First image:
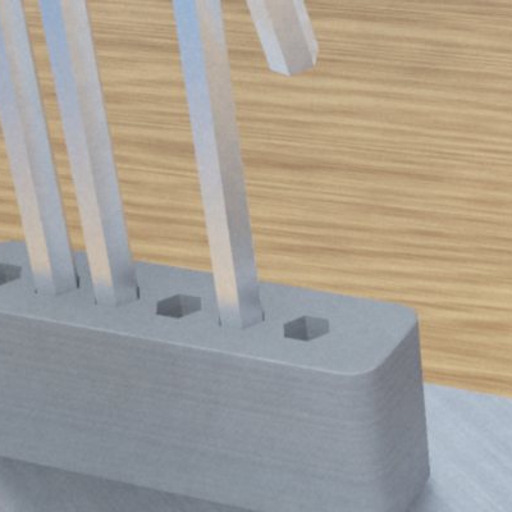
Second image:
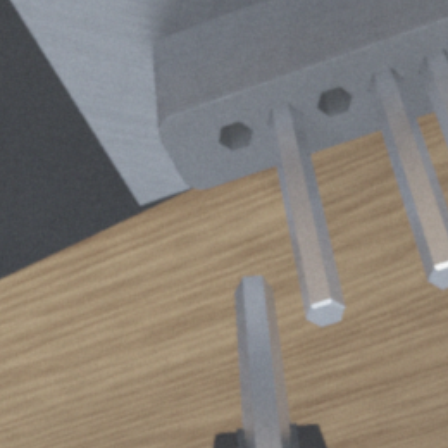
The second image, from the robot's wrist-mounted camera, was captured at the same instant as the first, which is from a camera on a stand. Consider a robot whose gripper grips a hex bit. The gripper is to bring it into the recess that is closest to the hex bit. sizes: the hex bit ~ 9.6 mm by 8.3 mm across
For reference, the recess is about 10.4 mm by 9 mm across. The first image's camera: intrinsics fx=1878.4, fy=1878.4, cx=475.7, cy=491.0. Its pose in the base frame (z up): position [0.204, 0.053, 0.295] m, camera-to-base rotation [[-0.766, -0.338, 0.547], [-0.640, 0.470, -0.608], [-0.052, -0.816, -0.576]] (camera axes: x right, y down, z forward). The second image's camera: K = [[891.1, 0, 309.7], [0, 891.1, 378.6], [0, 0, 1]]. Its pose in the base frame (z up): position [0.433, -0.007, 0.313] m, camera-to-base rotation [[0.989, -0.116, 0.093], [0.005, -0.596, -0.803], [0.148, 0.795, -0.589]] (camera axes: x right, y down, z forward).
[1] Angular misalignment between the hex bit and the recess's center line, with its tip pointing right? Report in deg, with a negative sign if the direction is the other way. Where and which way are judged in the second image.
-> +2
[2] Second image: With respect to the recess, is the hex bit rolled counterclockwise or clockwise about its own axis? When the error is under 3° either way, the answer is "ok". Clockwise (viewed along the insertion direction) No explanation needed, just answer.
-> Clockwise
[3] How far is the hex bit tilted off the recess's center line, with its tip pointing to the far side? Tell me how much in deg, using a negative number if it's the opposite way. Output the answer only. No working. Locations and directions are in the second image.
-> +17
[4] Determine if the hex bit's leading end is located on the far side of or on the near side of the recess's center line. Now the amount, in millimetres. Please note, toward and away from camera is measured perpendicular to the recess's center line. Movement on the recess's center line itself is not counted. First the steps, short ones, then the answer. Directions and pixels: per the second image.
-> The second image: tip at (253, 289), recess at (235, 136)
The first image: tip at (295, 61), recess at (306, 328)
Let g be the gap along the axis, d the offset away from the second image's camera, and s the offset to the right in the second image
s ≈ -1.5 mm
In the second image it looks 36.8 mm out along the axis: 0.62 g + 0.79 d = 36.8
In the first image it looks 48.2 mm out along the axis: 0.87 g + 0.36 d + 0.35 s = 48.2
Solving: g = 54.4 mm, d = 3.9 mm
=> Far side, 3.9 mm
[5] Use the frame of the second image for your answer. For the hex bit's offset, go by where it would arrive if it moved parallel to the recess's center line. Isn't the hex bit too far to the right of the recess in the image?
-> No
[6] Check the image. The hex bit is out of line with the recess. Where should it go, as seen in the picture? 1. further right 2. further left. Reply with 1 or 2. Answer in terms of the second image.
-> 1
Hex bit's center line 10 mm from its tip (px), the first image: (280, 16)
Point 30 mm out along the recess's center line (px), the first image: (289, 190)
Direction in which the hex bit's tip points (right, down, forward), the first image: [0.20, 0.63, 0.75]
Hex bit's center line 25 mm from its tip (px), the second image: (259, 346)
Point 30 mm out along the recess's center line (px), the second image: (247, 209)
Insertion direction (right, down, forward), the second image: [-0.15, -0.79, 0.59]
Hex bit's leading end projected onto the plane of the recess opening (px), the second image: (232, 148)
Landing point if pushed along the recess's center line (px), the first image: (325, 321)
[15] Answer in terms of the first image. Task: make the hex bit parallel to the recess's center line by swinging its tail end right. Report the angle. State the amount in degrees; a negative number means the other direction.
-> +10
